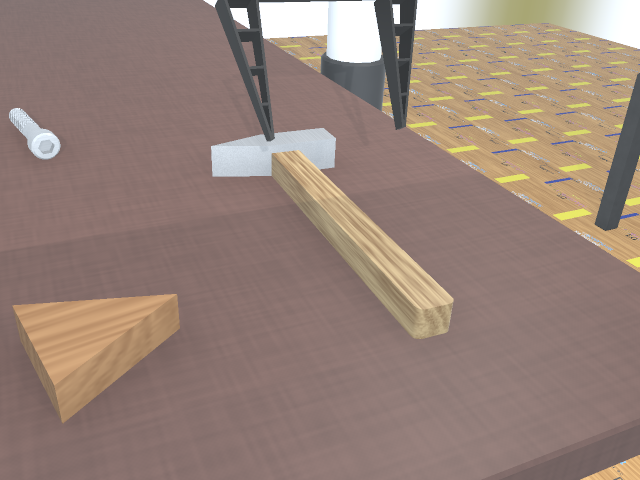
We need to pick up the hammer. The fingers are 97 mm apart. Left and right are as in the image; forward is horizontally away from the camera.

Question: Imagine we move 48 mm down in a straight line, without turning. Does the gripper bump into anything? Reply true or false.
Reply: false
